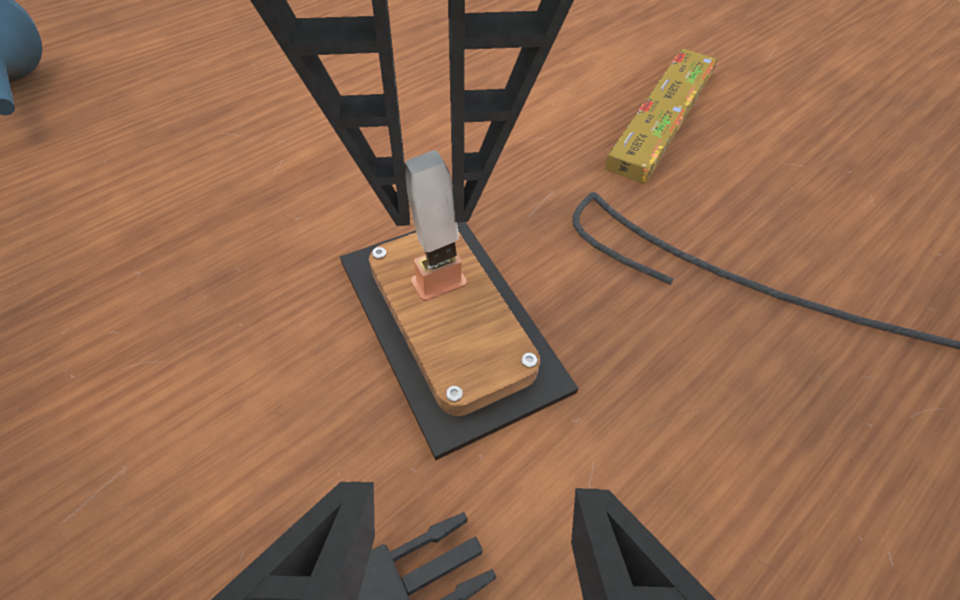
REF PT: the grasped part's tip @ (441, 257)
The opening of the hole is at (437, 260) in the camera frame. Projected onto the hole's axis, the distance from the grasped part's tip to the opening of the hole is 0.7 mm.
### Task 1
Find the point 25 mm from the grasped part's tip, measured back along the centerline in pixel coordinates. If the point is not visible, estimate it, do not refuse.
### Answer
(434, 216)
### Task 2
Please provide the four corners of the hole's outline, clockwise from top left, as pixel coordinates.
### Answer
(421, 261), (449, 251), (454, 259), (426, 270)
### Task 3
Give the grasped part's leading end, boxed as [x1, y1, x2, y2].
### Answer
[426, 248, 457, 267]
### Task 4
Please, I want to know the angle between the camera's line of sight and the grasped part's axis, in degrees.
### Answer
39 deg
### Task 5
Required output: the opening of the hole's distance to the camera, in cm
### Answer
23.2 cm
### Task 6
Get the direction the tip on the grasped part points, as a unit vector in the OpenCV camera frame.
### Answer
[0.05, 0.55, 0.83]
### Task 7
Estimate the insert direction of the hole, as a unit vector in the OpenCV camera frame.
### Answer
[-0.02, 0.60, 0.80]
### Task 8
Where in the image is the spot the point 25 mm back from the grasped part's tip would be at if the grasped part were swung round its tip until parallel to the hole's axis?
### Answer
(439, 214)
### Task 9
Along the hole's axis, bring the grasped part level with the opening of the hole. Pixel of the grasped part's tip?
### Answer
(441, 258)
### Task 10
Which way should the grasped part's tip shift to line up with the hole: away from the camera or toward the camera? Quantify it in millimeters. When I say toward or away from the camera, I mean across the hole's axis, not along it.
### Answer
toward, 0.8 mm
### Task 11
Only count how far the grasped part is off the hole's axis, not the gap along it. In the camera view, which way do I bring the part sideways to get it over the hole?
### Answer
To the left
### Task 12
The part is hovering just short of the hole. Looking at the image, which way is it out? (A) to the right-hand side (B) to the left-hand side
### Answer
A
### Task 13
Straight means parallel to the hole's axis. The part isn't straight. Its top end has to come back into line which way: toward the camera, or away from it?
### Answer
away
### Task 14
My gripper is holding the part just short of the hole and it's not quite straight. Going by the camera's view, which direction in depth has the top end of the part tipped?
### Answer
Toward the camera
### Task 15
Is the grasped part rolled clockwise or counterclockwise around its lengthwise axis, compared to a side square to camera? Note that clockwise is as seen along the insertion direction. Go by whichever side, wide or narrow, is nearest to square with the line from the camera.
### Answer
counterclockwise
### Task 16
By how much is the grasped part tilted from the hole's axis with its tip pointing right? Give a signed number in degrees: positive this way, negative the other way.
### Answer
5
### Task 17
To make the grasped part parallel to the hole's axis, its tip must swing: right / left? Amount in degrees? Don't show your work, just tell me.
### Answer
left, 5 deg
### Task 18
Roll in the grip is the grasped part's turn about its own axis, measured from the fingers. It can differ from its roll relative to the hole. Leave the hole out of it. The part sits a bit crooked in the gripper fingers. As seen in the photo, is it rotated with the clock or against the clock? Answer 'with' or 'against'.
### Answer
against
